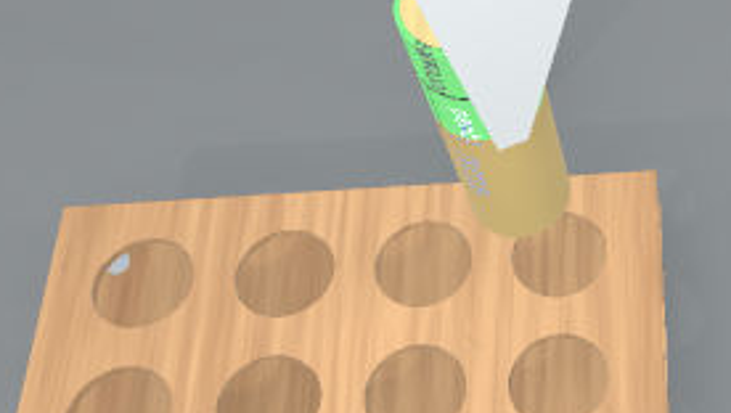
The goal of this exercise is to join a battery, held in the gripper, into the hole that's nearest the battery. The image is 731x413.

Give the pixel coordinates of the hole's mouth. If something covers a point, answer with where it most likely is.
[559, 253]
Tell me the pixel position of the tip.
[520, 193]
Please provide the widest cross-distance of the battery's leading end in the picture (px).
100 px
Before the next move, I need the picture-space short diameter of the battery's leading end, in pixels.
86 px
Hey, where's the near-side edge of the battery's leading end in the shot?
[532, 236]
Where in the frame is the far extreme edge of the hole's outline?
[548, 214]
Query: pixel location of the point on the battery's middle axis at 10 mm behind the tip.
[513, 169]
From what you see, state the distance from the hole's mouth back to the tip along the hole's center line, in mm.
26.7 mm
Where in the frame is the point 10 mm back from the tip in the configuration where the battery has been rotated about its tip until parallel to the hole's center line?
[513, 167]
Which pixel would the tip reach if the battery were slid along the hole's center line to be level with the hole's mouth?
[538, 255]
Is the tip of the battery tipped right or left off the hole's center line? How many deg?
Right, 1°
